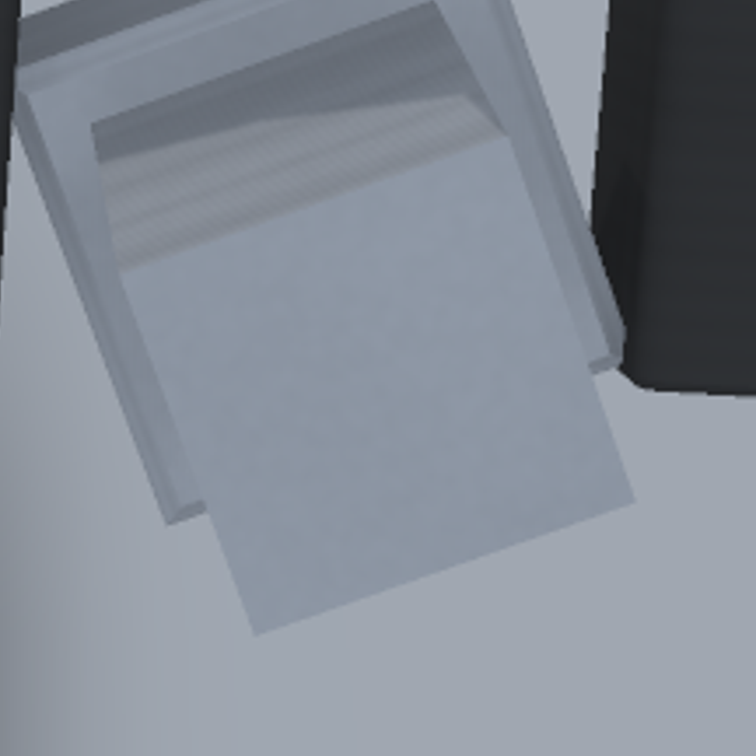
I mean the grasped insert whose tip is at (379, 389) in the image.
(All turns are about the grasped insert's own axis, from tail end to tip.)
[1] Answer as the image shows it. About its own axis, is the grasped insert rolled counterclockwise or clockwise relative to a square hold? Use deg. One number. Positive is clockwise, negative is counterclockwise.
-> -25
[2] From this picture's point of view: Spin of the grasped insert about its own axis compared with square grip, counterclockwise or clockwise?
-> Counterclockwise
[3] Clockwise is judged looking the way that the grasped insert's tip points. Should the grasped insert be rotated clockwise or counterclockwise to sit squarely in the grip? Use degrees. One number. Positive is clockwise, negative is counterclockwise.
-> -25
